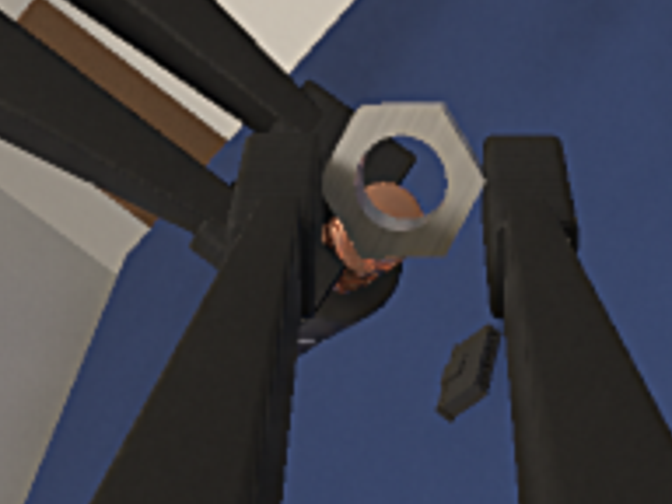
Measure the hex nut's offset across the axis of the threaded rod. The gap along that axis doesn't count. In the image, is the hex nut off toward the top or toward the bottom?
Top
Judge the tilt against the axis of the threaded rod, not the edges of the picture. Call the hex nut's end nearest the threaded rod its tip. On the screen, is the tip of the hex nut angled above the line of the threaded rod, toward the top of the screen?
Yes
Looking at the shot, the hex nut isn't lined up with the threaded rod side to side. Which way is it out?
Left
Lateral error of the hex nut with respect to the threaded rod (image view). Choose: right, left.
Left
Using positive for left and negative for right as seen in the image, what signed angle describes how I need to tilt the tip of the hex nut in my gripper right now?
17.6°
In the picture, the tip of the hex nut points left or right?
right
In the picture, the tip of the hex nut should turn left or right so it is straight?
left
